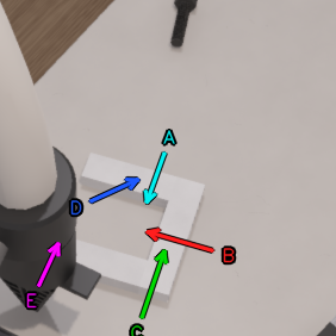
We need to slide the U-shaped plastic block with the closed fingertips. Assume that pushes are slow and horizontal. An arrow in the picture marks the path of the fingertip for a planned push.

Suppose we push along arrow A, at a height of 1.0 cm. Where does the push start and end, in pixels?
From [164, 153] to [147, 201]

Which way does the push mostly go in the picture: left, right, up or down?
down

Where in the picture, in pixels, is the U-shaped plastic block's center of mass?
[138, 228]

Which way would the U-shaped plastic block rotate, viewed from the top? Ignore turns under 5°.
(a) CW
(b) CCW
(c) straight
c
